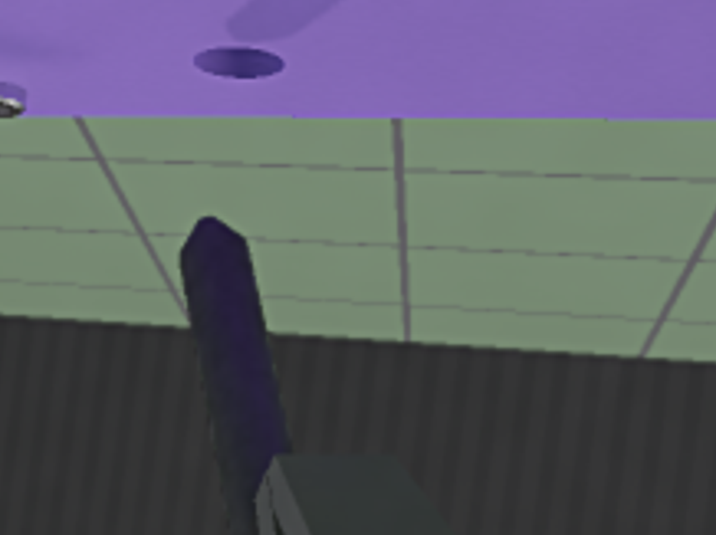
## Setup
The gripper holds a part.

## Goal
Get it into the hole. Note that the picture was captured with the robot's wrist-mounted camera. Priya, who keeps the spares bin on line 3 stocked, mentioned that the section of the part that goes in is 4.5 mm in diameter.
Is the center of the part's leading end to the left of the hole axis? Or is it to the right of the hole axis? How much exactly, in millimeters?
Left, 0.6 mm

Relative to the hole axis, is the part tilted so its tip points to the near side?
No

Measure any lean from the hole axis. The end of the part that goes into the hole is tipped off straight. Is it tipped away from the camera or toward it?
away

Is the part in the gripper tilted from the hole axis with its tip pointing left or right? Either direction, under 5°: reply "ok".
Left

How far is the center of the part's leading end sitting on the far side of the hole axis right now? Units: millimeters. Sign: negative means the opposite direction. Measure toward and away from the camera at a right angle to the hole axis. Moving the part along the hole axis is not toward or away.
-0.2
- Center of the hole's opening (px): (238, 63)
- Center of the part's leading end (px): (207, 224)
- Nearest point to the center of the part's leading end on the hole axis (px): (216, 225)
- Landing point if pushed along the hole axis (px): (229, 61)
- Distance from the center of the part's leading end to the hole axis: 0.6 mm
